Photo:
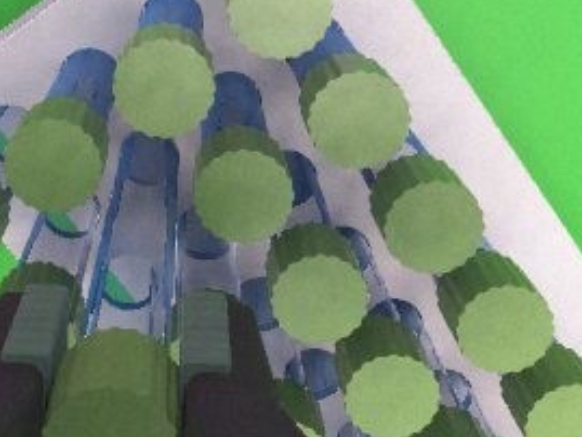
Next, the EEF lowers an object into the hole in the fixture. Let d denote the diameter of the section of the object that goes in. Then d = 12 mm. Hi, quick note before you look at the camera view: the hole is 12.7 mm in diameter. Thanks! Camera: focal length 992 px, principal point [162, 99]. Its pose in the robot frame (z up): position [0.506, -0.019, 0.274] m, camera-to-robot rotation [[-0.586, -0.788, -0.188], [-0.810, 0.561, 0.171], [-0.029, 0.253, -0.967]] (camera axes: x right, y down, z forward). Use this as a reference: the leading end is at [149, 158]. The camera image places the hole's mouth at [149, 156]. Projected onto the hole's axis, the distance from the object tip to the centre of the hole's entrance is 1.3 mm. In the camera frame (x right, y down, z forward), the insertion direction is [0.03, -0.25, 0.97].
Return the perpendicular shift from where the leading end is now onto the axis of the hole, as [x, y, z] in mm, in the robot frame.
[-0.1, 0.2, 0.0]
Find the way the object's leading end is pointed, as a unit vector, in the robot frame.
[0.00, 0.00, -1.00]
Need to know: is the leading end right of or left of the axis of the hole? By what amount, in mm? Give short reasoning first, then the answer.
Leading end at [149, 158], hole at [149, 156]
Gap along the axis ≈ 1.3 mm
Pushed straight in, it lands at [149, 156]
Its miss has a component of 0.4 px right
Scale that way ≈ 4.86 px/mm
Offset = 0.4 / 4.86 = 0.1 mm
Answer: 0.1 mm right
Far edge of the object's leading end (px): [146, 182]
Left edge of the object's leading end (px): [123, 154]
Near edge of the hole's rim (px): [153, 127]
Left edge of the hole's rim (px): [118, 152]
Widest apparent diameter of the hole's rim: 62 px
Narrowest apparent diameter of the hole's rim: 58 px
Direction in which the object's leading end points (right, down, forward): [0.03, -0.25, 0.97]
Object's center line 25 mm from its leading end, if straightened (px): [143, 200]
